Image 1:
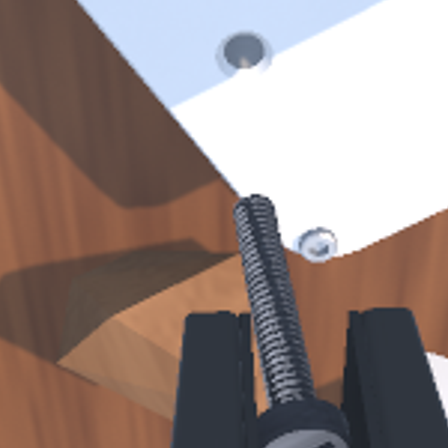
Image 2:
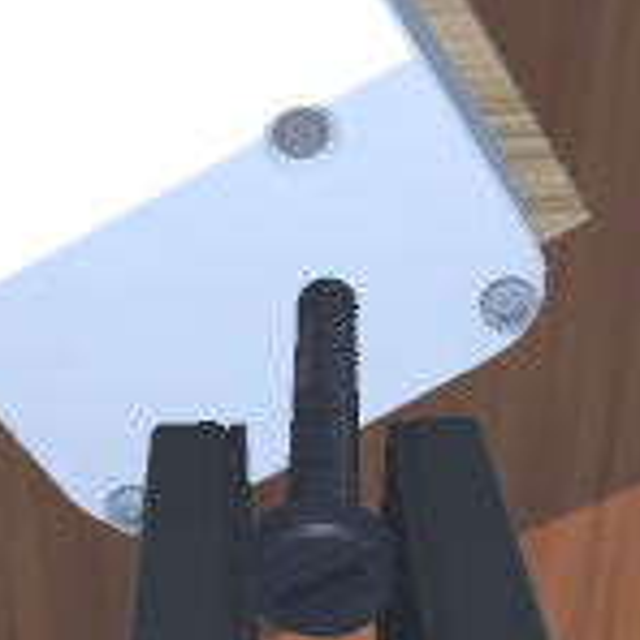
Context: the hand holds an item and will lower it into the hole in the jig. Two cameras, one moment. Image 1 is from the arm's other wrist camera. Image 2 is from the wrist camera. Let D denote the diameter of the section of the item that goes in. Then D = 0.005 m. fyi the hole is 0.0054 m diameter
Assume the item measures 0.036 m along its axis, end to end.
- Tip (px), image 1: (253, 209)
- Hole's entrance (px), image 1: (244, 56)
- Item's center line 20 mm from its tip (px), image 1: (278, 334)
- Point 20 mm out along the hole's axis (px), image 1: (250, 149)
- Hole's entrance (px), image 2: (301, 138)
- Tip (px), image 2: (327, 302)
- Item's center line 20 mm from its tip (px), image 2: (323, 442)
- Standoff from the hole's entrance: 31.3 mm
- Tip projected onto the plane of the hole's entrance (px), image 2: (301, 138)
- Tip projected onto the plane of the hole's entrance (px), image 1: (244, 56)

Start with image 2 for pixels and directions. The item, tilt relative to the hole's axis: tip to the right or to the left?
Right

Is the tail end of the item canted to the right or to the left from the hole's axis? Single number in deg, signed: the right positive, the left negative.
-5

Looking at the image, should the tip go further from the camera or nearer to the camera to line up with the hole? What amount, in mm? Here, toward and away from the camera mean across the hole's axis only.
0.0 mm

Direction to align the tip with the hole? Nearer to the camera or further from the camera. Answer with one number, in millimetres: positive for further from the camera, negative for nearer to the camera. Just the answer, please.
0.0
